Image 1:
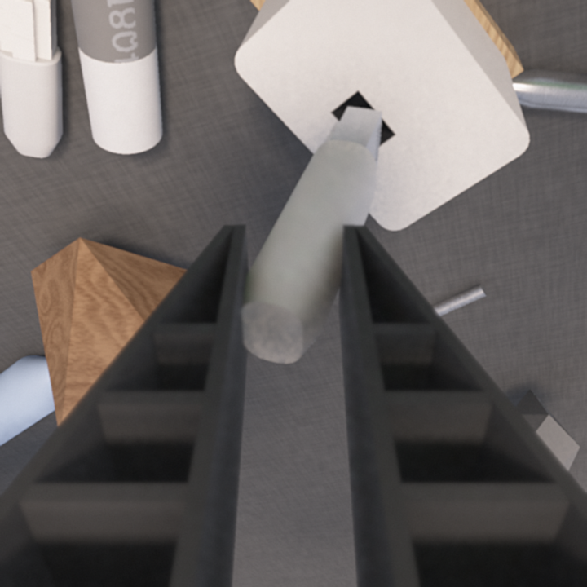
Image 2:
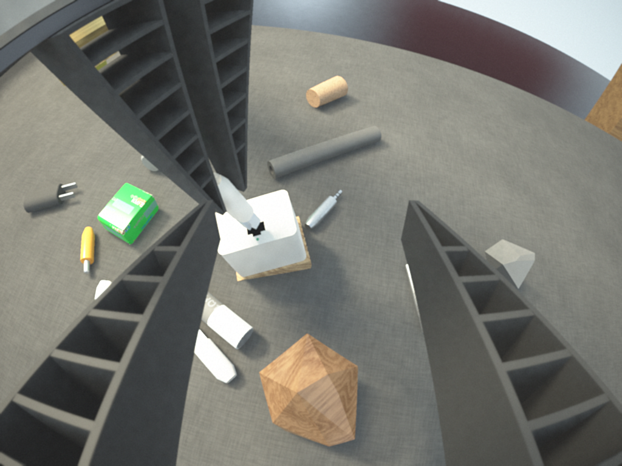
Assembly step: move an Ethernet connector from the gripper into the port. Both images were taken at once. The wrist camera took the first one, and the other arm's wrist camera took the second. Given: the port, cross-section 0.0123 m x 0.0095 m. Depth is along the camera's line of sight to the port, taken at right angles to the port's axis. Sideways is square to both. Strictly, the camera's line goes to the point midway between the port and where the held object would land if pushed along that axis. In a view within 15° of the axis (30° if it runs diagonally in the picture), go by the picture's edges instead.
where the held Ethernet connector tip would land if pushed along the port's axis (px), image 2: (254, 227)
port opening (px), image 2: (255, 228)
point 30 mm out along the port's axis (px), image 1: (354, 200)
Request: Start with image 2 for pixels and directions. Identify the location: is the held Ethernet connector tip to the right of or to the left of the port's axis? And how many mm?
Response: 0.2 mm left
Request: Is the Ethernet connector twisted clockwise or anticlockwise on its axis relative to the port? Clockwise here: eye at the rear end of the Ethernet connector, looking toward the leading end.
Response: clockwise
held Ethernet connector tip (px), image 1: (363, 136)
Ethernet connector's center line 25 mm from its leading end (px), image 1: (330, 206)
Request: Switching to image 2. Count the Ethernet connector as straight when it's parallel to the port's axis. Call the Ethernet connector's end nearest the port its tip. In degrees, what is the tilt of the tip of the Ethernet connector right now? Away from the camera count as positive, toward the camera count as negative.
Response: +6.9°
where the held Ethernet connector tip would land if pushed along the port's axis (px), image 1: (365, 119)
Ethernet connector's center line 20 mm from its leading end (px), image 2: (239, 209)
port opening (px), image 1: (363, 123)
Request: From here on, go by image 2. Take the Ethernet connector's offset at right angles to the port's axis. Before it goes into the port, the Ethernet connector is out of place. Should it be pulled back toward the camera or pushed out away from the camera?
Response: Pulled back
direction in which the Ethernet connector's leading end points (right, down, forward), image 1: [0.29, -0.64, 0.71]
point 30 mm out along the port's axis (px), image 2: (240, 202)
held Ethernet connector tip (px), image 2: (251, 221)
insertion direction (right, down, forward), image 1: [0.13, -0.64, 0.76]
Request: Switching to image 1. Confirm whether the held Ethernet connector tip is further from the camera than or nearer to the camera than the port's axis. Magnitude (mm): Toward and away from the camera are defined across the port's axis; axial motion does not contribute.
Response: 1.0 mm nearer
